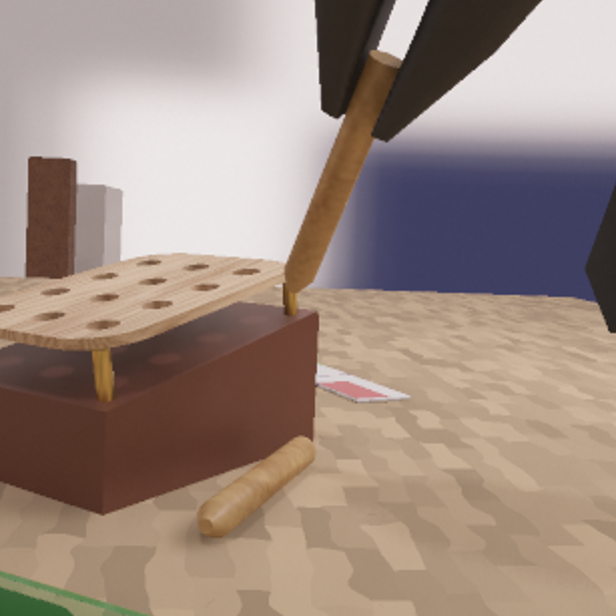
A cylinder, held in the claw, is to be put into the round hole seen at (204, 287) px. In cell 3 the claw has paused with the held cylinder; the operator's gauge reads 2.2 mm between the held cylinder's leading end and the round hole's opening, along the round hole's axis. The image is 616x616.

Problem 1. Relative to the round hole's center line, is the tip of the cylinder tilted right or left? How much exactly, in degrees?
left, 20.3 deg
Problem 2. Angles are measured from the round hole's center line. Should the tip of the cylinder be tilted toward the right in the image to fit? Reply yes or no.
yes
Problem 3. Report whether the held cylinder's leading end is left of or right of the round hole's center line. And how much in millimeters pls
right, 27.2 mm
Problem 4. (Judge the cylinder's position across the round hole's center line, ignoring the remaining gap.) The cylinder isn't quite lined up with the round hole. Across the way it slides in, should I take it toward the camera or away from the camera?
away
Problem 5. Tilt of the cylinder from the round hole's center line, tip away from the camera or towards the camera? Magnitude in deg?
away, 23.5 deg
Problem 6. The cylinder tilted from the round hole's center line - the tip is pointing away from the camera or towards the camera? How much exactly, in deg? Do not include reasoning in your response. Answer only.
away, 23.5 deg
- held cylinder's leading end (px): (292, 289)
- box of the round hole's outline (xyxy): [188, 283, 219, 291]
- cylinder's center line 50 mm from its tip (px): (352, 145)
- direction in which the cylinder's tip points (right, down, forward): [-0.30, 0.79, 0.53]
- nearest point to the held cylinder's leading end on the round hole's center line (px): (203, 280)
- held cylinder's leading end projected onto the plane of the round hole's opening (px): (293, 296)
